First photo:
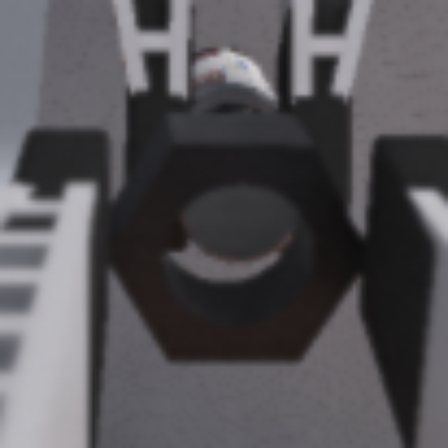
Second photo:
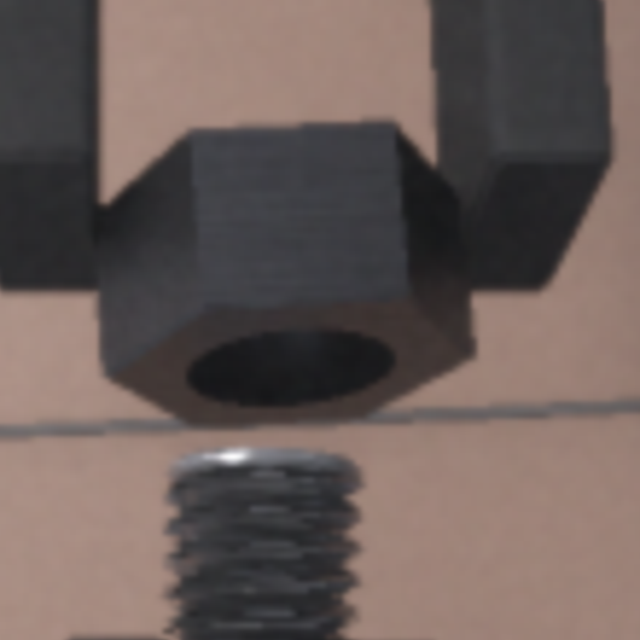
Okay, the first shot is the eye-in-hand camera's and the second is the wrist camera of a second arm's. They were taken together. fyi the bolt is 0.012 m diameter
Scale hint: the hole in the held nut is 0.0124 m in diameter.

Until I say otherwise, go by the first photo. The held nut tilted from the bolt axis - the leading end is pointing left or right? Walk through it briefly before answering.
Leading end at (226, 217)
10 mm back along its center line: (238, 256)
If it were straight, that would be at (229, 240)
The difference has a component of 9.5 px right
At about 12.18 px/mm, that's 9.5 / 12.18 = 0.8 mm
Its tail end leans asin(0.8 / 10) = 5° that way, so its leading end points left
Answer: Left
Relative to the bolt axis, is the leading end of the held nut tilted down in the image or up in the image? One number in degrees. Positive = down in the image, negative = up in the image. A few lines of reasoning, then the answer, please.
Leading end at (226, 217)
10 mm back along its center line: (238, 256)
If it were straight, that would be at (229, 240)
The difference has a component of 16.3 px down in the image
At about 11.9 px/mm, that's 16.3 / 11.9 = 1.4 mm
Its tail end leans asin(1.4 / 10) = 8° that way, so its leading end points up in the image
Answer: -8
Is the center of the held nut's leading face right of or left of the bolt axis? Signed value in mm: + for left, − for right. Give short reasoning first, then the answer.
Leading end at (226, 217), bolt at (241, 203)
Gap along the axis ≈ 5.7 mm
Pushed straight on, it lands at (225, 205)
Its miss has a component of 15.8 px left
Scale that way ≈ 10.65 px/mm
Offset = 15.8 / 10.65 = 1.5 mm
Answer: 1.5
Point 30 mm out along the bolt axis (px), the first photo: (255, 279)
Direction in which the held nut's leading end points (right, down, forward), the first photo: [-0.07, -0.34, 0.94]
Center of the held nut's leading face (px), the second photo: (290, 370)
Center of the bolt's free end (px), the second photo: (264, 465)
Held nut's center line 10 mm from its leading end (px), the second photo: (277, 209)
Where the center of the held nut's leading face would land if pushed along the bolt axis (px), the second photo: (288, 466)
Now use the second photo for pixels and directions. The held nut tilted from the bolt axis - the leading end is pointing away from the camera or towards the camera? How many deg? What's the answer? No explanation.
7° towards
